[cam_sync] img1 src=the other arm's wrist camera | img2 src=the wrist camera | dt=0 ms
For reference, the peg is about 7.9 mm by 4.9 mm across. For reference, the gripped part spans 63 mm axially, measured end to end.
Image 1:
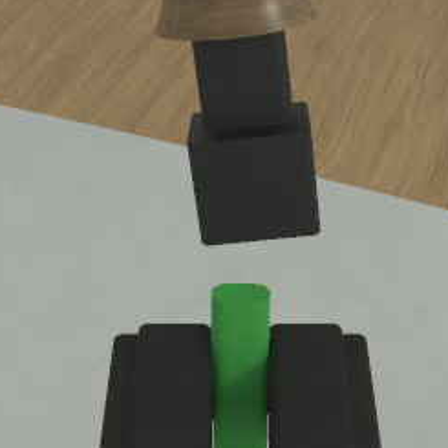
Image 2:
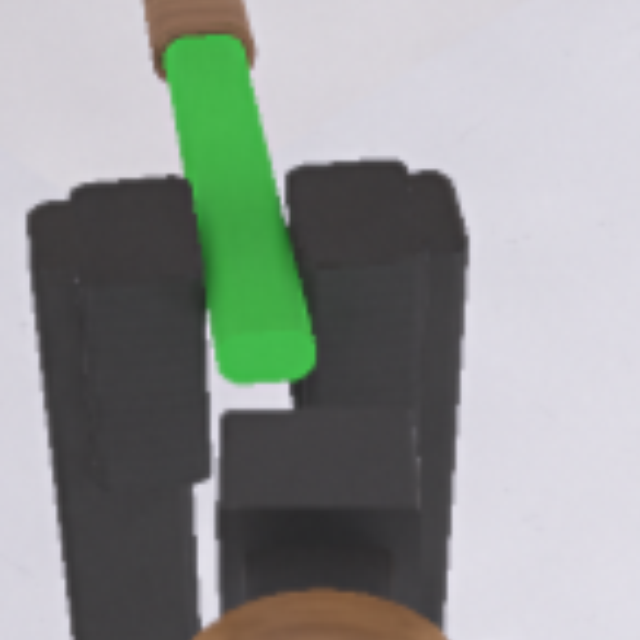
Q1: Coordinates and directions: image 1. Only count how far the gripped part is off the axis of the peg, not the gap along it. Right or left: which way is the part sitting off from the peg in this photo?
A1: right
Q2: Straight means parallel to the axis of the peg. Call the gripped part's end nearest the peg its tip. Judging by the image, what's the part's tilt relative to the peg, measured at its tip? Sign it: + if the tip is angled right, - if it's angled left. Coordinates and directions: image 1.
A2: 7°
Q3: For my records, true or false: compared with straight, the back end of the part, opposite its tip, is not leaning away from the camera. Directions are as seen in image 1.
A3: False
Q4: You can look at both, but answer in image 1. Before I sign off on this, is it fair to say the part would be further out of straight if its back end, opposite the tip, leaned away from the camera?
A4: Yes
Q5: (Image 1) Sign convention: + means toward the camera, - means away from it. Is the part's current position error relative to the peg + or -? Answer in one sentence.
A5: The error is +.
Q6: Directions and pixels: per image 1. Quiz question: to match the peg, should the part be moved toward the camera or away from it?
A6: Away from it
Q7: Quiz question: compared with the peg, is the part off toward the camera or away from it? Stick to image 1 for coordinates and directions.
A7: Toward it
